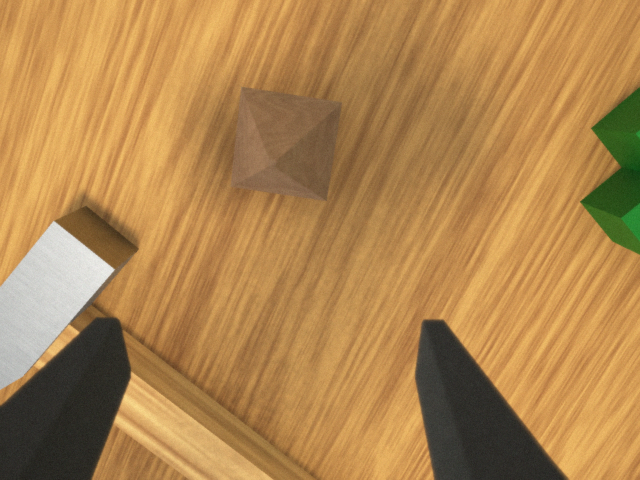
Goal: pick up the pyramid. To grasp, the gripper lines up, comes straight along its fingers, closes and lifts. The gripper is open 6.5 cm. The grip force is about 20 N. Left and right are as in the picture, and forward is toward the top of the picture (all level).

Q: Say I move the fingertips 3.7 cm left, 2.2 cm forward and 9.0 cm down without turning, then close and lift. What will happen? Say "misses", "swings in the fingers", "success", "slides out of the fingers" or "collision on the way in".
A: collision on the way in

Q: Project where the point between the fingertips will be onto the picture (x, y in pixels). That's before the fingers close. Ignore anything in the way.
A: (193, 181)

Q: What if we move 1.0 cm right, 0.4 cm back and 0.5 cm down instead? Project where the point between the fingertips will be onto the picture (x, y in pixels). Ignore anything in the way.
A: (316, 353)

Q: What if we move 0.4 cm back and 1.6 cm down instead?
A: (278, 333)

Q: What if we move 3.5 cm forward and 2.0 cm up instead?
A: (256, 210)
